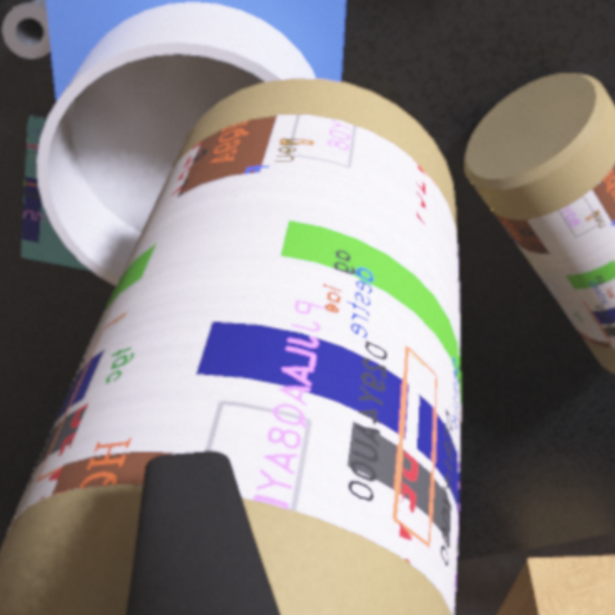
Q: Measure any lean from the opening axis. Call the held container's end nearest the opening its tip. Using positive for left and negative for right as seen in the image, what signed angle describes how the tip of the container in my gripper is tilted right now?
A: -8°
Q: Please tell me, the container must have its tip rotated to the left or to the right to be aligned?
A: To the left.
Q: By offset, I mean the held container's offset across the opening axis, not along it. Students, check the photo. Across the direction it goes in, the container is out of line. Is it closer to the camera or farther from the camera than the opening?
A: Closer
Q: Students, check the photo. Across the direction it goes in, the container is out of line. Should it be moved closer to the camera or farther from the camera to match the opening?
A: Farther
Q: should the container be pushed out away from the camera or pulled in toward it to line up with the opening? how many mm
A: pushed out away from the camera, 2.2 mm
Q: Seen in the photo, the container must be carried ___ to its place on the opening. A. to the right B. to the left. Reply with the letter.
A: B
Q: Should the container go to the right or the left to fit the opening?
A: It should go to the left.
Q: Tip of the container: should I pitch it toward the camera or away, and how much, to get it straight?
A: Away, 7°
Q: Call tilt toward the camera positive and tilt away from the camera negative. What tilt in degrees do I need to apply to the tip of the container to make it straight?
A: -7°
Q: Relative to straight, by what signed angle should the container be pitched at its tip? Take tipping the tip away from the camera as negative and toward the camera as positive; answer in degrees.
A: -7°
